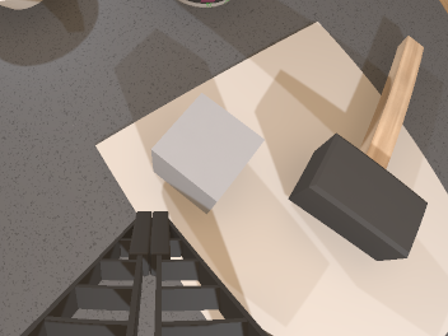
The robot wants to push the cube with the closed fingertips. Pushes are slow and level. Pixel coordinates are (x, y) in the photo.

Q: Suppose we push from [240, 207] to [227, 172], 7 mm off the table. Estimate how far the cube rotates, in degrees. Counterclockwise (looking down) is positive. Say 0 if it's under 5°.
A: 14
